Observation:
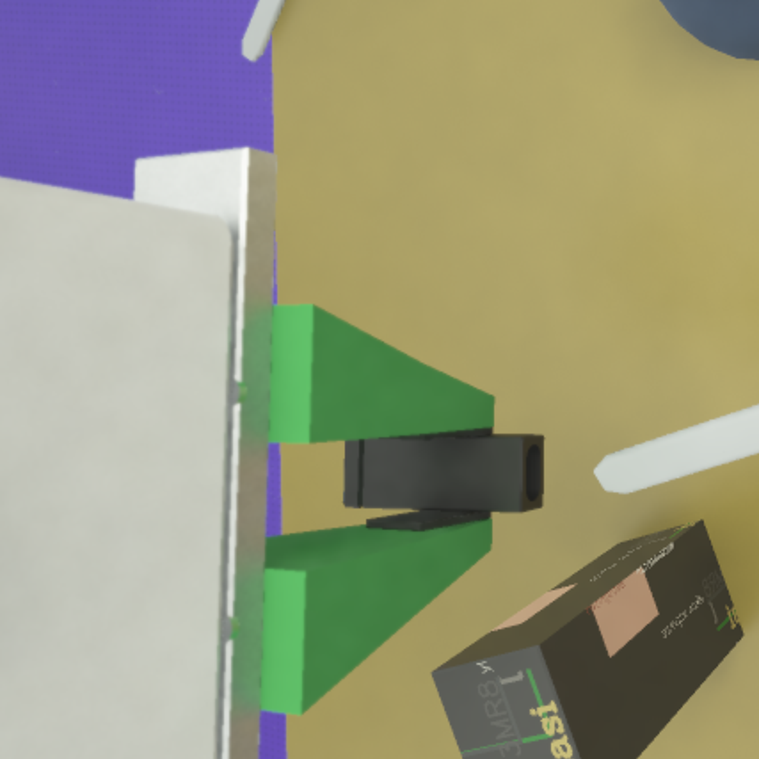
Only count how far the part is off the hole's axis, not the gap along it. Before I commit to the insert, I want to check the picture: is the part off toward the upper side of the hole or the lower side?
It's off toward the lower side in the picture.
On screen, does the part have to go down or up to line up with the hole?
Up
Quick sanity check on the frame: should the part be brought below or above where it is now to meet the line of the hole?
Above
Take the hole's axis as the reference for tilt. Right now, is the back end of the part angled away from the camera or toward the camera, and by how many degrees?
Toward the camera, 18 degrees
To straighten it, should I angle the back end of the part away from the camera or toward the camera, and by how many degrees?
Away from the camera, 18 degrees
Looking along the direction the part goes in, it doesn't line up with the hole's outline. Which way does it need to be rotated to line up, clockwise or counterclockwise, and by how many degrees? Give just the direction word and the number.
clockwise 27
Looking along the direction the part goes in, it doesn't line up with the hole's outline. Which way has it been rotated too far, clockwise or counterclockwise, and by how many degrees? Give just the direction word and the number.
counterclockwise 27
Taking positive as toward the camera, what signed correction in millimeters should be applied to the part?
-5.5 mm
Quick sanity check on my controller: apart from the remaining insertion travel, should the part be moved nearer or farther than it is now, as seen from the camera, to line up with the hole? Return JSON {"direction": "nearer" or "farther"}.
{"direction": "farther"}
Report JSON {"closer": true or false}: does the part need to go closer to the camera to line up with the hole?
{"closer": false}
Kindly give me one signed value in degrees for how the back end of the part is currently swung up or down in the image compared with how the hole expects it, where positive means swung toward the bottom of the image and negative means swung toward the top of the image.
-15°
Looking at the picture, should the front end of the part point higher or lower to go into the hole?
higher
